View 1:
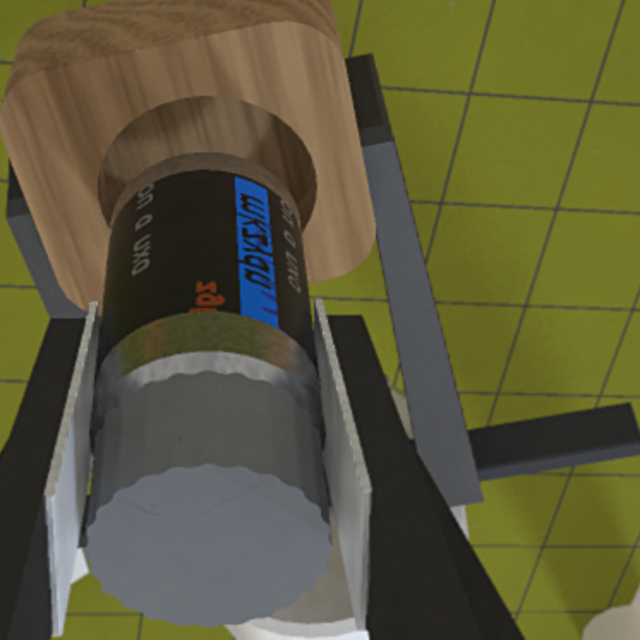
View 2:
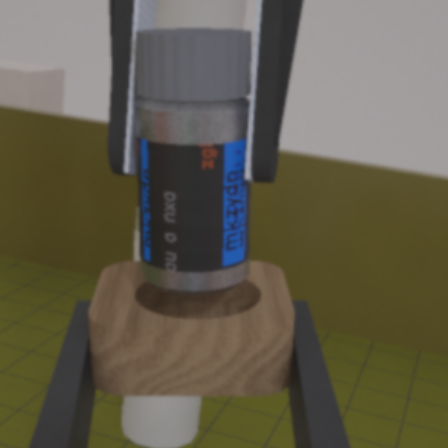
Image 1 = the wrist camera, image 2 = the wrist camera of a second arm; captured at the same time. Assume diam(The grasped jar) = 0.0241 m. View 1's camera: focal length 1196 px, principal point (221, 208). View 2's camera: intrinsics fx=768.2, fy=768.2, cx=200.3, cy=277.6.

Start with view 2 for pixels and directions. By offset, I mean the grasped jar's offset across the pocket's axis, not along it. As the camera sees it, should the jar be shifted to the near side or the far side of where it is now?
the far side

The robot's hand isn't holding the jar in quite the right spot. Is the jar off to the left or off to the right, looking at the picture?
It's off to the left.

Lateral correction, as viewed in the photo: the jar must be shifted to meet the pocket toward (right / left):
Right

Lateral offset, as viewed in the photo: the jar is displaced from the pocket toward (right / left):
Left
